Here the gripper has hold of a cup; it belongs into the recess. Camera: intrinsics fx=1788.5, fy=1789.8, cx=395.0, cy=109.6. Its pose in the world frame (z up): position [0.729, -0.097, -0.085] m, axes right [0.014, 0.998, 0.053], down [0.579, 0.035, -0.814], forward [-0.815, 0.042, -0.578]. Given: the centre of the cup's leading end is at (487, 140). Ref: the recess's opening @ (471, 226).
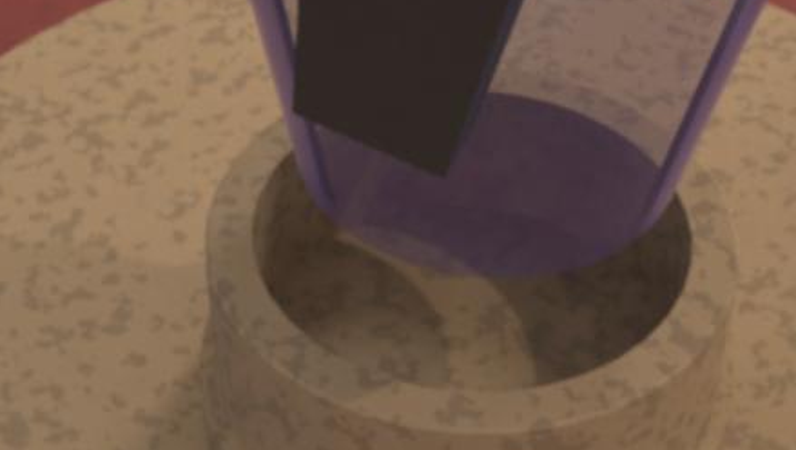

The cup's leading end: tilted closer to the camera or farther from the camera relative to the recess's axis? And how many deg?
1° farther

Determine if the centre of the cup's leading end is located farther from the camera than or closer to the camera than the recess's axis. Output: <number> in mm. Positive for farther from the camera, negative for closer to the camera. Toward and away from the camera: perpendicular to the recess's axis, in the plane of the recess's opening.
4.4

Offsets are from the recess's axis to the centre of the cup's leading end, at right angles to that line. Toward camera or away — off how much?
4.4 mm away from the camera.

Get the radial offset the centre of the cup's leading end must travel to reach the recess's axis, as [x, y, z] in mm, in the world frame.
[4.2, -1.7, -0.4]

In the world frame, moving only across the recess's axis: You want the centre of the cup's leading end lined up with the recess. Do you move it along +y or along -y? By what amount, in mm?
1.7 mm -y

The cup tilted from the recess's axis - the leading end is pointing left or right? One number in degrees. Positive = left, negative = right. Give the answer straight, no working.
1

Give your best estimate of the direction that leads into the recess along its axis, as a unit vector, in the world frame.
[-0.07, 0.04, -1.00]

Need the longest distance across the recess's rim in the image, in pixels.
440

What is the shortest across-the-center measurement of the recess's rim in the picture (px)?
299

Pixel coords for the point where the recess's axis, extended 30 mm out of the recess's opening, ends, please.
(481, 30)

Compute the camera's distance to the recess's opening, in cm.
22.0 cm

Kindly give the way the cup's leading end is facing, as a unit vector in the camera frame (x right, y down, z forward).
[-0.03, 0.76, 0.64]

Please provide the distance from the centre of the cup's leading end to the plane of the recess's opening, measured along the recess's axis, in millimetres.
10.2

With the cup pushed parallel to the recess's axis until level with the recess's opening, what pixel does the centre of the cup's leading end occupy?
(484, 203)
